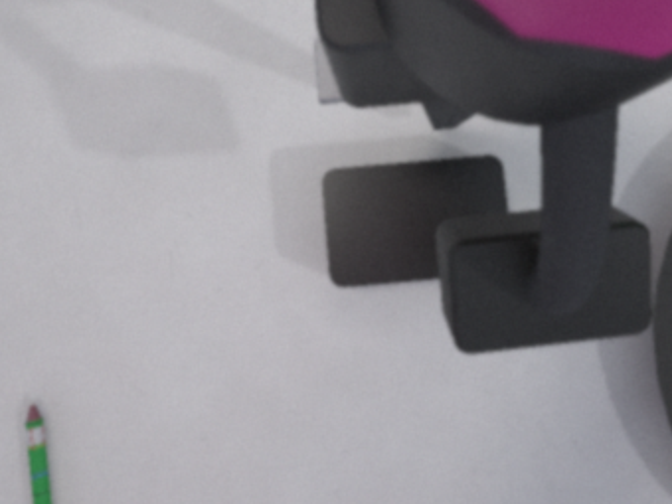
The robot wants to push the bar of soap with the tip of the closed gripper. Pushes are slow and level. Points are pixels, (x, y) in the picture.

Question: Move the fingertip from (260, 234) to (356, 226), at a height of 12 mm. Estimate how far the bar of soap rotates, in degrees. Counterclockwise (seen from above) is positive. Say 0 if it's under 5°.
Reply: 0
